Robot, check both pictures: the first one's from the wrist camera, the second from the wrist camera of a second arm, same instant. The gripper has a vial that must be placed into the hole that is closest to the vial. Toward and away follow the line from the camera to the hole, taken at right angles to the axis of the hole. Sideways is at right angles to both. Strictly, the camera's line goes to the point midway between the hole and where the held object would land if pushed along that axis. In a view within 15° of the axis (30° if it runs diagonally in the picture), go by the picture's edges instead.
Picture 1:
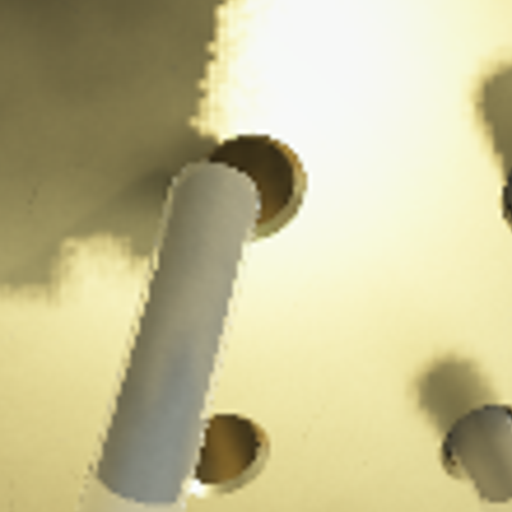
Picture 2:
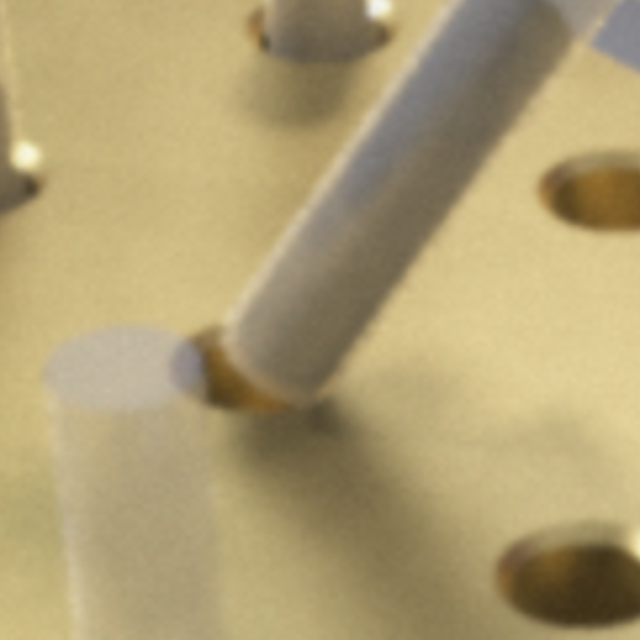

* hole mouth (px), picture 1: [248, 189]
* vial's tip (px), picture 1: [217, 188]
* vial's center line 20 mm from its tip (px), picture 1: [167, 378]
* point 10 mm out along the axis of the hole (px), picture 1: [277, 244]
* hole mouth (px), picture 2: [256, 363]
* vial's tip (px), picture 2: [272, 365]
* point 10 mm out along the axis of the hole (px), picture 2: [245, 229]
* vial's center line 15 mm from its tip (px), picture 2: [396, 192]
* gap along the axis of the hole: 2.2 mm
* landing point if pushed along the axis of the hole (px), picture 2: [275, 394]
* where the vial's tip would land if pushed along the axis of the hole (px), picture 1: [212, 177]
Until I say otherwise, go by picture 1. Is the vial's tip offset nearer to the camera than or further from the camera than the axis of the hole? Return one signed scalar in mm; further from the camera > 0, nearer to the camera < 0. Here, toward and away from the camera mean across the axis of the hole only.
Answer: -2.9
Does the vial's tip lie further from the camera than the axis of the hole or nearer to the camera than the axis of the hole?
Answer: nearer
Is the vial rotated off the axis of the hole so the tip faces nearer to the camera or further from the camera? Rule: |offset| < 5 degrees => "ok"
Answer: nearer
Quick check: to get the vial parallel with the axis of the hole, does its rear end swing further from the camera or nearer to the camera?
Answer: nearer
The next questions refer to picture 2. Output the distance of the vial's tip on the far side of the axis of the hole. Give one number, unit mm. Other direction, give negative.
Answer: -3.6
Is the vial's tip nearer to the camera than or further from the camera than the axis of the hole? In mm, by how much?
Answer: 3.6 mm nearer
